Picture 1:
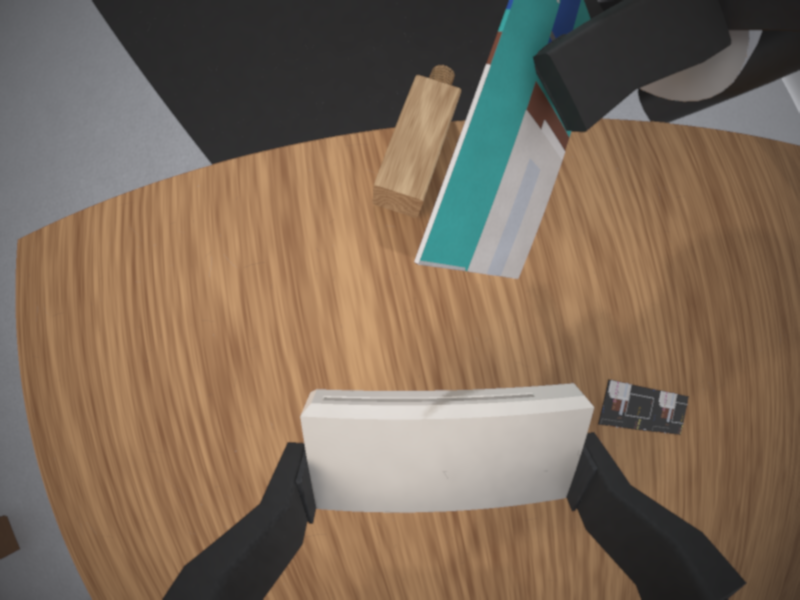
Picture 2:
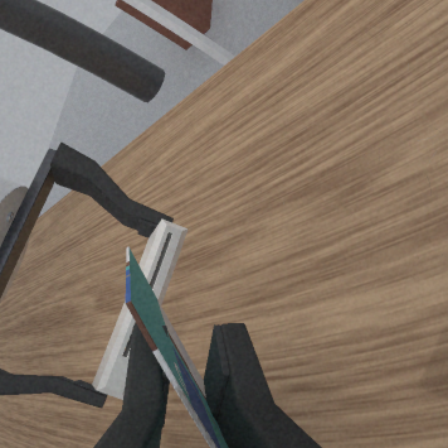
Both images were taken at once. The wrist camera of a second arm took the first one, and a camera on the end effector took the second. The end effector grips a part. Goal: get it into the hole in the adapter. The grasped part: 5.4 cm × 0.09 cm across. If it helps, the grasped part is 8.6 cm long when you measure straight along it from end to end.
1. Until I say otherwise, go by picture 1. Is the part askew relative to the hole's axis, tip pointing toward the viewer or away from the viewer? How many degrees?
toward, 4°
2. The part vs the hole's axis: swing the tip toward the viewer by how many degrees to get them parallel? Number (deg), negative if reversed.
-4
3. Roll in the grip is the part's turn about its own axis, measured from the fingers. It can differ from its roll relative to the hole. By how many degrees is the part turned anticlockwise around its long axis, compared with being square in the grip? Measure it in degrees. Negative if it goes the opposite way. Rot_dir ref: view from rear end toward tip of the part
29
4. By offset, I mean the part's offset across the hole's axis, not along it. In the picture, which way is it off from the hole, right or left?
right
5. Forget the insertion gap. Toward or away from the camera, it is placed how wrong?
Too far away from the camera
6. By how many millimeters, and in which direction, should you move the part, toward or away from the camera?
6.6 mm toward the camera
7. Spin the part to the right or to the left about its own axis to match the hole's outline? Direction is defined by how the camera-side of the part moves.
left
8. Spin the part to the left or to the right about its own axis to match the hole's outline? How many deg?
left, 50°
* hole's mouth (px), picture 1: [431, 399]
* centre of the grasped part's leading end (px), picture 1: [480, 273]
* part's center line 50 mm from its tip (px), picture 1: [547, 86]
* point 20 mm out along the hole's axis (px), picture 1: [433, 325]
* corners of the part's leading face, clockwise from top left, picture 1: [418, 263], [514, 277], [516, 279], [422, 265]
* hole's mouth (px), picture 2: [148, 293]
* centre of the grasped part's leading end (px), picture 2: [166, 317]
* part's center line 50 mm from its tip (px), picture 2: [184, 369]
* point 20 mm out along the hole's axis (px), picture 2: [157, 286]
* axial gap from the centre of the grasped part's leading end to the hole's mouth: 31.4 mm
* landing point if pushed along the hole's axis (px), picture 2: [150, 323]
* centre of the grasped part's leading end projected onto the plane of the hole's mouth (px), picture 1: [471, 388]
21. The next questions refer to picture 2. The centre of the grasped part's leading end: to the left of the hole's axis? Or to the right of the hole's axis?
right
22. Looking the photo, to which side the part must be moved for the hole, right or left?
Left
